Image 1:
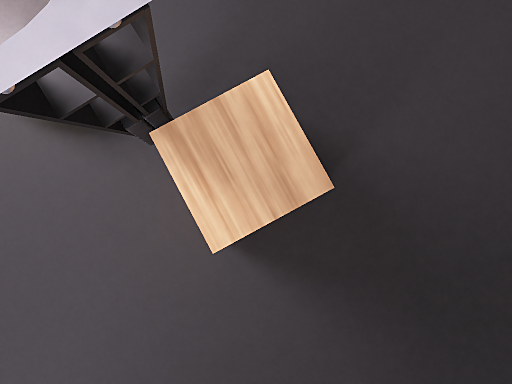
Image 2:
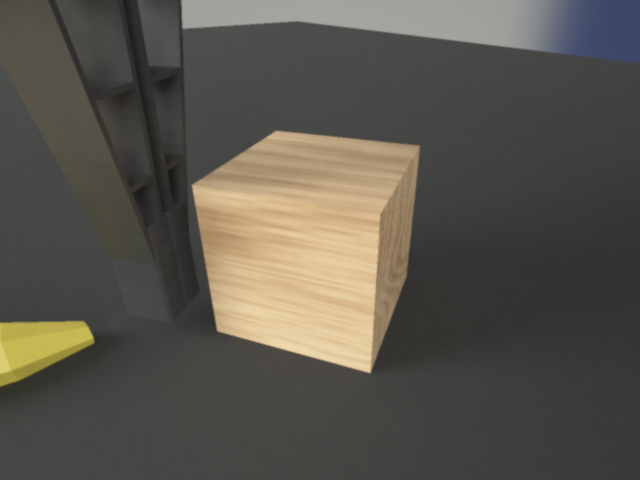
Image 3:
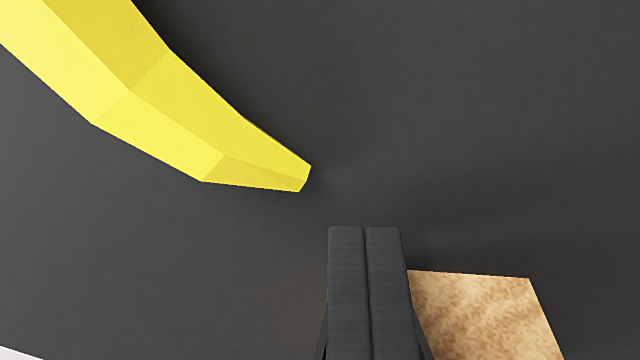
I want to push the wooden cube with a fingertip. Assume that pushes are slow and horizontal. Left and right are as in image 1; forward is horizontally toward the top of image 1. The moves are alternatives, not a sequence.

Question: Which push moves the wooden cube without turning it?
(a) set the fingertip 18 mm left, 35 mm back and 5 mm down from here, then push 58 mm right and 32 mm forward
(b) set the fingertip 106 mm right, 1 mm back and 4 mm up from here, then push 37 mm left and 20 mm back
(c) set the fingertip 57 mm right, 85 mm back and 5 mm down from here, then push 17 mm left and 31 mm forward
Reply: (b)
